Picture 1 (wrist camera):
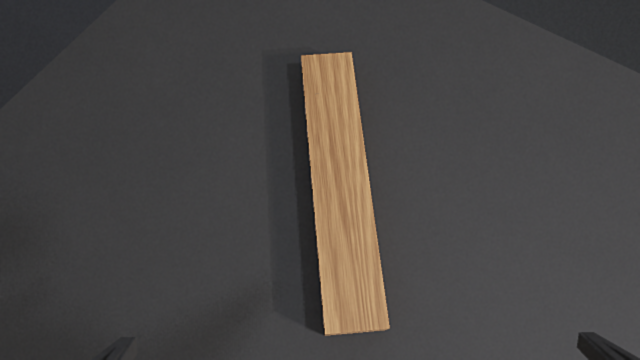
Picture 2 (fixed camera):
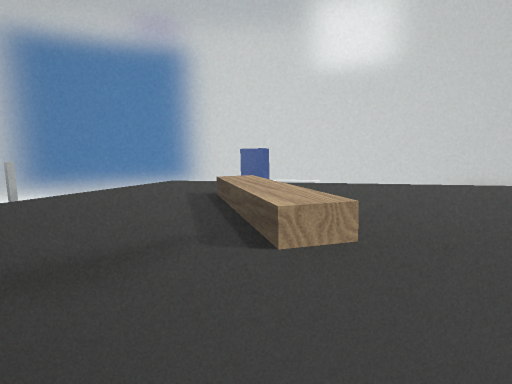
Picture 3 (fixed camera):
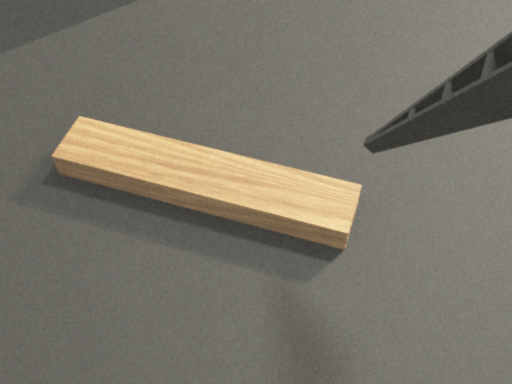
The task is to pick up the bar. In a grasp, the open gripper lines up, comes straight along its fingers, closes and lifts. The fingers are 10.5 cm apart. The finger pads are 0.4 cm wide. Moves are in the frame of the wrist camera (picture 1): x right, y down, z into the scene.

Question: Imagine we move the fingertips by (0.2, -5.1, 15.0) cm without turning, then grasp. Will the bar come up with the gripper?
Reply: No
